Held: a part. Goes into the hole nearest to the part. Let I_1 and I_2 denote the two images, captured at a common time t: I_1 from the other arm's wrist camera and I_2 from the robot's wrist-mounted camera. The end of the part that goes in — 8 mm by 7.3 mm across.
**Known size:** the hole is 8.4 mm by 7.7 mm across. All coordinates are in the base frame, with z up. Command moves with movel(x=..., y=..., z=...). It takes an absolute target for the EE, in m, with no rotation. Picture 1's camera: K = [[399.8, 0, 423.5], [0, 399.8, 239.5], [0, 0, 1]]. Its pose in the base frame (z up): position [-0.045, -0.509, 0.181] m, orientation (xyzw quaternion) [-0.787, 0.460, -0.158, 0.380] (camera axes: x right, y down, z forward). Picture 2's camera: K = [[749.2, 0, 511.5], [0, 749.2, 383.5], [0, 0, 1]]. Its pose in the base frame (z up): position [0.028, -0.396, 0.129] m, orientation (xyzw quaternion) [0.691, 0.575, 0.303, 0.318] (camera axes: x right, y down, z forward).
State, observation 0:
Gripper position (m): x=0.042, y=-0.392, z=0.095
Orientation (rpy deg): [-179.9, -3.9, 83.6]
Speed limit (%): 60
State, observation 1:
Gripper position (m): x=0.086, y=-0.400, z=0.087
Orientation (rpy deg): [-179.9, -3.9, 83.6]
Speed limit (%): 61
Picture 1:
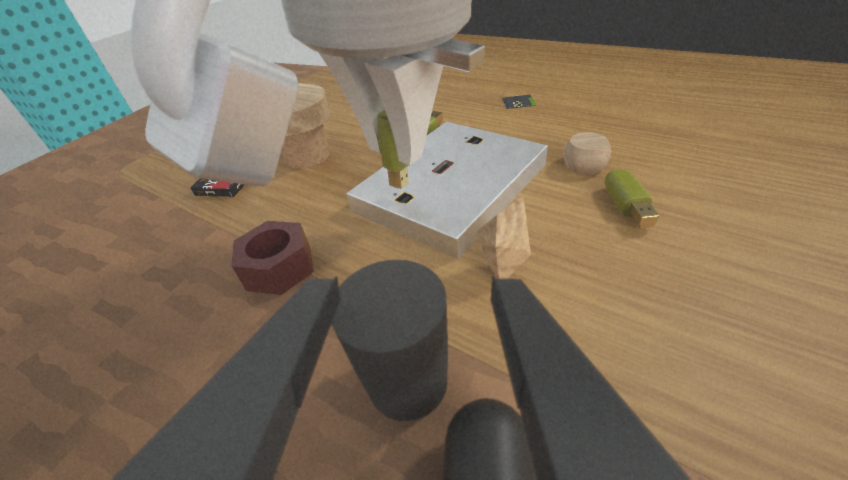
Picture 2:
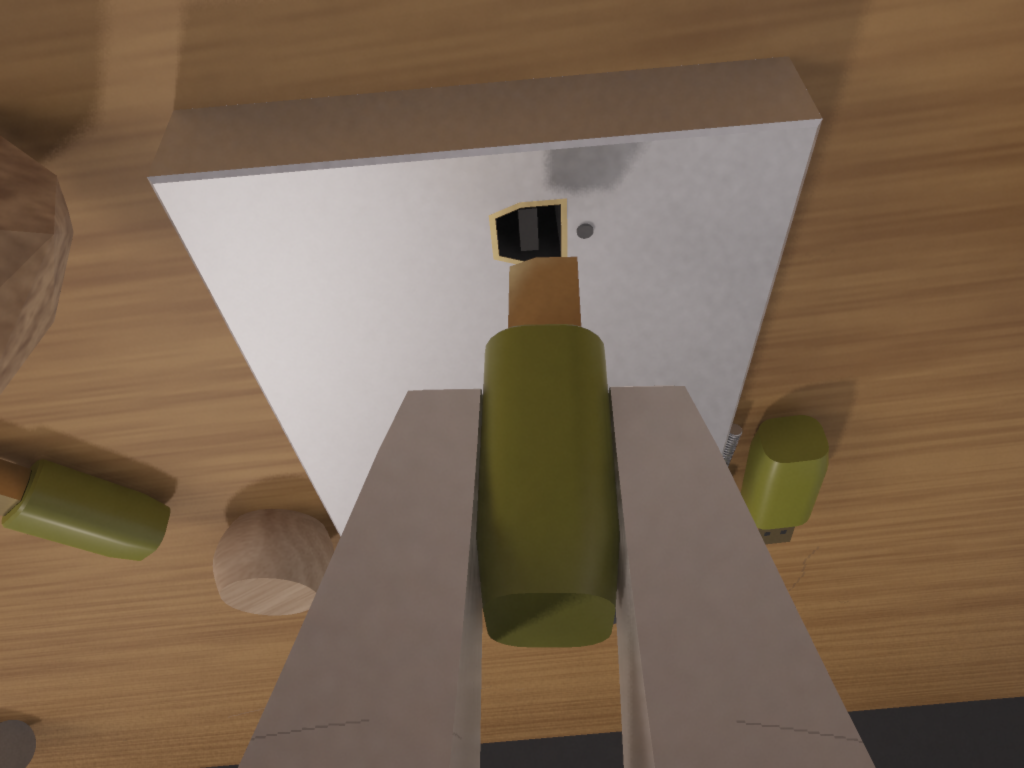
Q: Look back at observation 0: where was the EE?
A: x=0.042, y=-0.392, z=0.095

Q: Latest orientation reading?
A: [-179.9, -3.9, 83.6]

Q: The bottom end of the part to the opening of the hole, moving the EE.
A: movel(x=0.087, y=-0.401, z=0.078)
